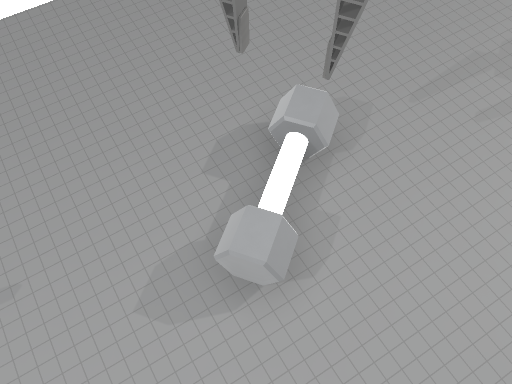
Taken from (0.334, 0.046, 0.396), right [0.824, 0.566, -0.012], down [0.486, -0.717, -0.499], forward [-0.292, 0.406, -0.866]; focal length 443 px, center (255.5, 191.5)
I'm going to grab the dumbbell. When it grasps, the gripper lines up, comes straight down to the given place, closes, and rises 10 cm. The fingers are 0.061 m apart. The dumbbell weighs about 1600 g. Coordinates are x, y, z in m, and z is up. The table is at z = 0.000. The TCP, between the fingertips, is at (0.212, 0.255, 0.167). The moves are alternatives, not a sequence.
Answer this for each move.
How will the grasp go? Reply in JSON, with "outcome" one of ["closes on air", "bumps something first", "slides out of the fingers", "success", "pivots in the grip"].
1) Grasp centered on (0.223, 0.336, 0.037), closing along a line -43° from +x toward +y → {"outcome": "slides out of the fingers"}
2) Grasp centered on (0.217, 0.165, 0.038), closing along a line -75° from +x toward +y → {"outcome": "slides out of the fingers"}
